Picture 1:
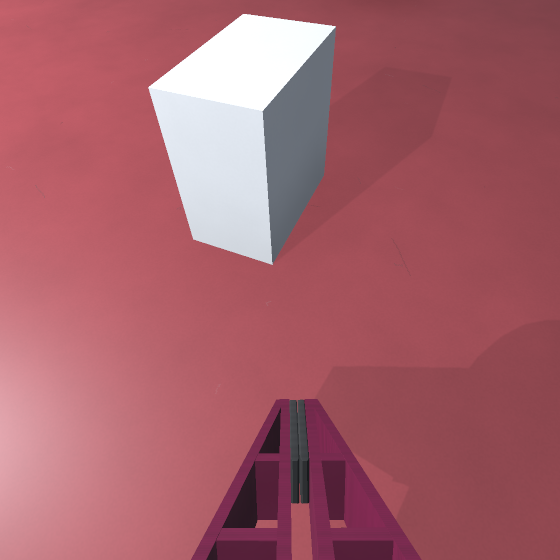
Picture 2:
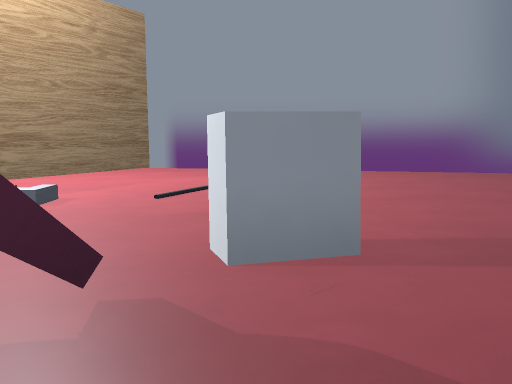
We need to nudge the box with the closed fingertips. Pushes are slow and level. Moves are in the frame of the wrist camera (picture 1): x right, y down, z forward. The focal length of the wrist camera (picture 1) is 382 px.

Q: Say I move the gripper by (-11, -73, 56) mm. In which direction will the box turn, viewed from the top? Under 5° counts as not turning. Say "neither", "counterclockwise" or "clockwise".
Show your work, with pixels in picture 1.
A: The push goes from (297, 418) to (266, 206).
In picture 1, it goes mostly up.
The center of mass is at (258, 142). Projected to the push's height, it's at (261, 185).
The push's line passes through the center of mass.
Pushing up, through the center of mass, slides it with almost no turn.
Answer: neither

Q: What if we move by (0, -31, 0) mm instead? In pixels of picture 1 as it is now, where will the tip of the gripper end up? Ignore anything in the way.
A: (297, 311)
